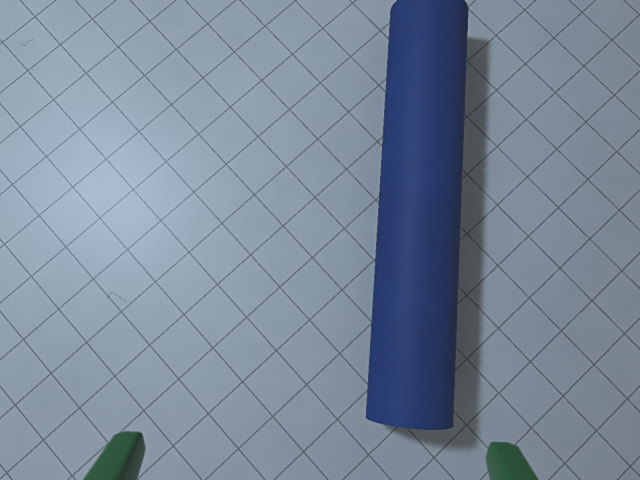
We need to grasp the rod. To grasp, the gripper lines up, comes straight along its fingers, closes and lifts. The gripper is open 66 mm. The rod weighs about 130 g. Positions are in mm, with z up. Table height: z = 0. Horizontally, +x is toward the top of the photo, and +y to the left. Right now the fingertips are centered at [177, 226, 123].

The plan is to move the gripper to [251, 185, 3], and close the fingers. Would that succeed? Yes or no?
Yes

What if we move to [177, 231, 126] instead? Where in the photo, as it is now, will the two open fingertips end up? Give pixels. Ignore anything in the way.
[113, 445] and [468, 455]
